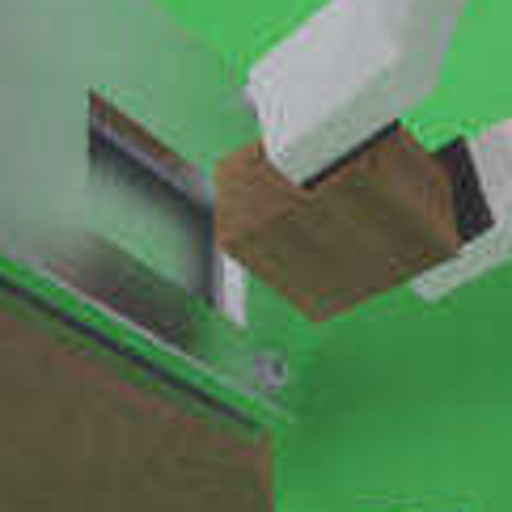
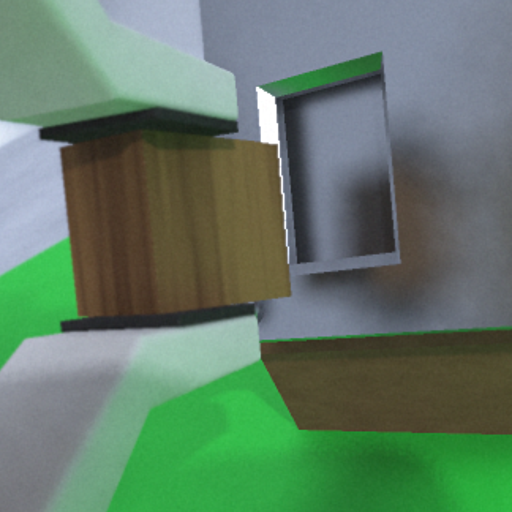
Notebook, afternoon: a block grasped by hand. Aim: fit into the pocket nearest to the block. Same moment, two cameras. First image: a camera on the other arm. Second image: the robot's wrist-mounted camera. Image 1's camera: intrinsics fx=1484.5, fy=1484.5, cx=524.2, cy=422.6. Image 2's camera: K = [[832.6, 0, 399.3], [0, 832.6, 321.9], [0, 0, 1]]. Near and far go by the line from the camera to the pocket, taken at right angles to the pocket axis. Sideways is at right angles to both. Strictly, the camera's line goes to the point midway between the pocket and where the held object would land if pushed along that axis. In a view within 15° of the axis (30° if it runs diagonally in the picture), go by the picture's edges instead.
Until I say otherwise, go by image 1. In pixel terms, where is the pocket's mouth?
(168, 210)
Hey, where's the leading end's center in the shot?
(266, 245)
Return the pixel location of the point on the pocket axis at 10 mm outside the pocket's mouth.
(226, 177)
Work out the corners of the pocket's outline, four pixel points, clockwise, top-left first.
(98, 104), (230, 200), (235, 311), (96, 221)
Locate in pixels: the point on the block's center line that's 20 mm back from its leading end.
(392, 180)
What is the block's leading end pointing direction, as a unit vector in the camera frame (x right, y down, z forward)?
[-0.86, 0.37, 0.35]
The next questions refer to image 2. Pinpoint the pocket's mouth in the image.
(325, 170)
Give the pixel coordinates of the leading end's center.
(244, 225)
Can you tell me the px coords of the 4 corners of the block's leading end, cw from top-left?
(199, 157), (278, 143), (291, 296), (213, 300)
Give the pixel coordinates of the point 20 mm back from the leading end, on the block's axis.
(128, 227)
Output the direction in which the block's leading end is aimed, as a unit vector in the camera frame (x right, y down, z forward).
[0.53, -0.11, 0.84]
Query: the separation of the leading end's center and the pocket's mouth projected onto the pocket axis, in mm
10.2 mm
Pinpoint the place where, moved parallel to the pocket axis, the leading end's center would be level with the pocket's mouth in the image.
(292, 226)
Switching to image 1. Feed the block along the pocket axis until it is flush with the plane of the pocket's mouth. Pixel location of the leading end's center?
(207, 277)
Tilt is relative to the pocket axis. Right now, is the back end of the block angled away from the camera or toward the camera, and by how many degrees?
Away from the camera, 2 degrees
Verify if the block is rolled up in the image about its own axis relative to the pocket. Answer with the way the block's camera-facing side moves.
Yes
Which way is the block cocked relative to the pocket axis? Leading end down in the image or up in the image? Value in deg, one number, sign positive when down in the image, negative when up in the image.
-1
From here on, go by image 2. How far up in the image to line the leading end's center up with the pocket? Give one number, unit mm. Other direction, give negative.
8.5
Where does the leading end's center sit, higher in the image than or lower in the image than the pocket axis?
Lower
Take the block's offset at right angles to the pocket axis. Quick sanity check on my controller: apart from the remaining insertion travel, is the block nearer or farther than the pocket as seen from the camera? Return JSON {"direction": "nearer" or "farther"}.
{"direction": "farther"}
